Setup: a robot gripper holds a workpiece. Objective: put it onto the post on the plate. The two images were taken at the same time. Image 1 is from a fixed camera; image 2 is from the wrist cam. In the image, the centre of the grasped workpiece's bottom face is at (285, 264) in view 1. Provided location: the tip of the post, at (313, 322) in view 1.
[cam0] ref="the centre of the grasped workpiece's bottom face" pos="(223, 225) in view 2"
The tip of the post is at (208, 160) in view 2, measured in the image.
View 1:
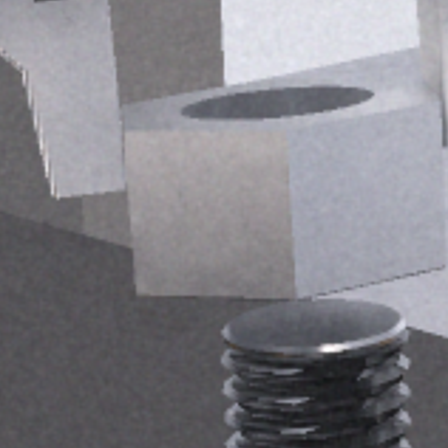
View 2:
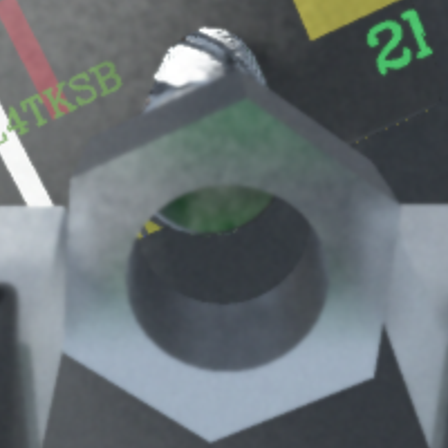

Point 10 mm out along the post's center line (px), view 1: (311, 244)
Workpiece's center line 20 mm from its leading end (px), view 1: (276, 106)
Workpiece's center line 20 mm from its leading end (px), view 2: (227, 280)
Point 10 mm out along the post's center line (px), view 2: (208, 176)
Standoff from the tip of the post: 6 mm
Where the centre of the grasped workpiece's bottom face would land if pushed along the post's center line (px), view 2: (222, 214)
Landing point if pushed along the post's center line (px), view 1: (287, 307)
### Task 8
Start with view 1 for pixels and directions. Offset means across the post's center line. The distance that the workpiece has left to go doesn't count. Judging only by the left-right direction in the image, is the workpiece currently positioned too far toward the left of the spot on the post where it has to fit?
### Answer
Yes
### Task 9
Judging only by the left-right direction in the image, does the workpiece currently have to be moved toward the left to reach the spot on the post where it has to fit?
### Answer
No
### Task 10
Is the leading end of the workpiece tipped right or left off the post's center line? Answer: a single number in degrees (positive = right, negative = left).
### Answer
1
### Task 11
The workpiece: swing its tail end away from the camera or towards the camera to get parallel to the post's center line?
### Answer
Towards
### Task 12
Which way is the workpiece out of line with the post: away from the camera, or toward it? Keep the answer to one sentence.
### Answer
It is out of line away from the camera.
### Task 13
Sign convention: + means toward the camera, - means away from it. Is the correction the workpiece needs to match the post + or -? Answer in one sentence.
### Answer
The correction is +.
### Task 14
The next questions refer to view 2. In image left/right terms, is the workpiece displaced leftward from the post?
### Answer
No
